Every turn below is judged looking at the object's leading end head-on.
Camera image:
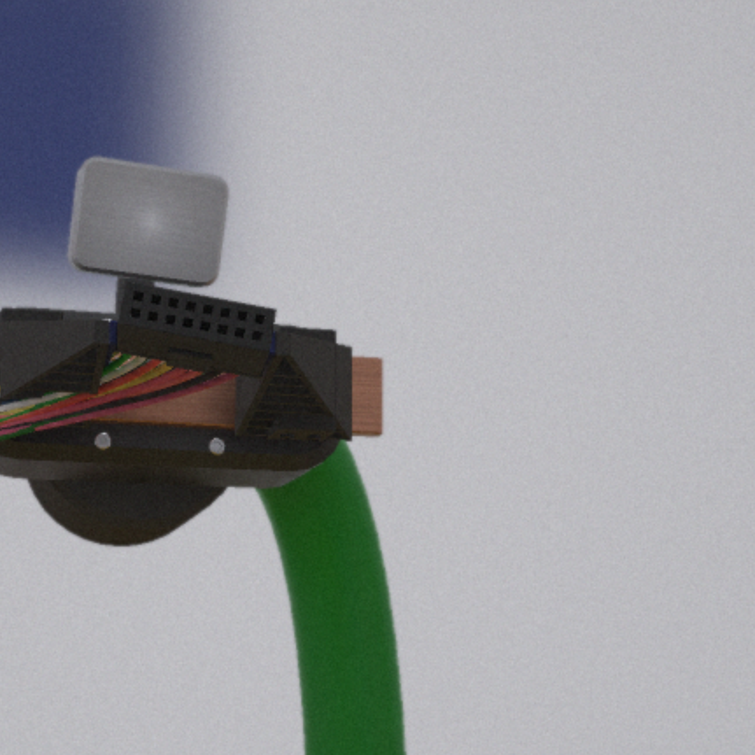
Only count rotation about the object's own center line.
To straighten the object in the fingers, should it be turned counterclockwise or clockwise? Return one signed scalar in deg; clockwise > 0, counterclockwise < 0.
-9

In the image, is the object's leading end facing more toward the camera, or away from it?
toward
